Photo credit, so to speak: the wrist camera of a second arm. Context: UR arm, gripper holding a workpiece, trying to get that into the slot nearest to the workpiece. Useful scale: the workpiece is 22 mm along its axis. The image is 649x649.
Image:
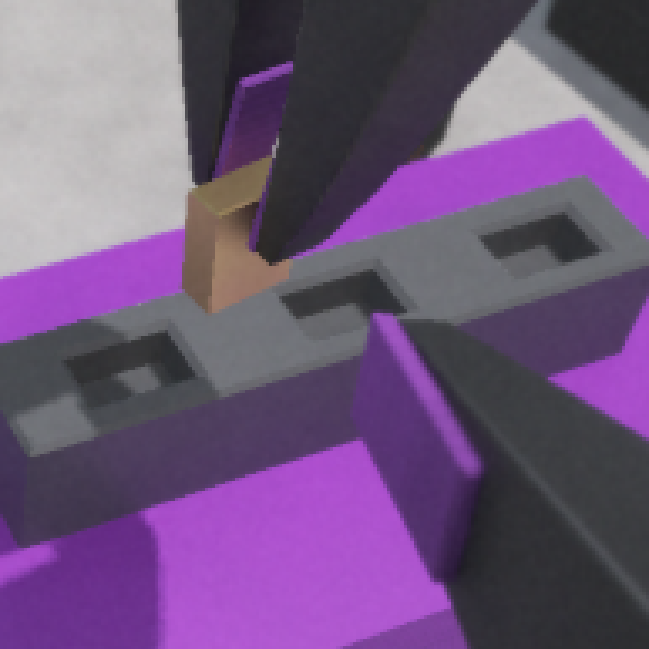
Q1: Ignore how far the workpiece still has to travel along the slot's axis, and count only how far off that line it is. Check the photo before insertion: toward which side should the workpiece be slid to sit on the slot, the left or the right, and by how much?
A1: The left, 15.7 mm

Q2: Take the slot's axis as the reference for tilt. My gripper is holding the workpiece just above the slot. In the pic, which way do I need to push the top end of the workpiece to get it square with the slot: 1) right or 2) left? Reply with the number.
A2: 1

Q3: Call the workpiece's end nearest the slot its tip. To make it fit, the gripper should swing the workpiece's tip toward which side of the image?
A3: Left

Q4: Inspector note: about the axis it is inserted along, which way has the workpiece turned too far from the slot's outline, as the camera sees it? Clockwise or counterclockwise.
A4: counterclockwise

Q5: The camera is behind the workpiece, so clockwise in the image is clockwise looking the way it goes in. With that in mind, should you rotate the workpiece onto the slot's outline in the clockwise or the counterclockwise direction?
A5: Rotate it in the clockwise direction.

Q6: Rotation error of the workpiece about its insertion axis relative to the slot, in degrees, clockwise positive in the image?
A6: -8

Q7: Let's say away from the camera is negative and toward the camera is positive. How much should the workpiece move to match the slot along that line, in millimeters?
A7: -2.2 mm
